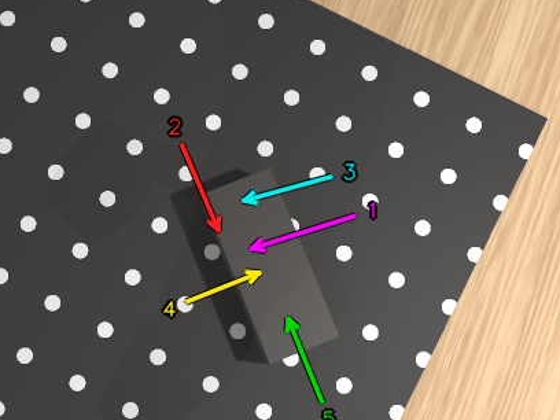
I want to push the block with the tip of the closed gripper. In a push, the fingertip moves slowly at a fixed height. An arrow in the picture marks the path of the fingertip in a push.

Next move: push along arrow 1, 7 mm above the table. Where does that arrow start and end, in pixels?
From (354, 216) to (252, 248)

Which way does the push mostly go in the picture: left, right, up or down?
left

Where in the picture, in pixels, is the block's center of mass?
(267, 268)

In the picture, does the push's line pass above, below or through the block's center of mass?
Above it

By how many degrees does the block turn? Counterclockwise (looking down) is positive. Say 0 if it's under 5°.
29
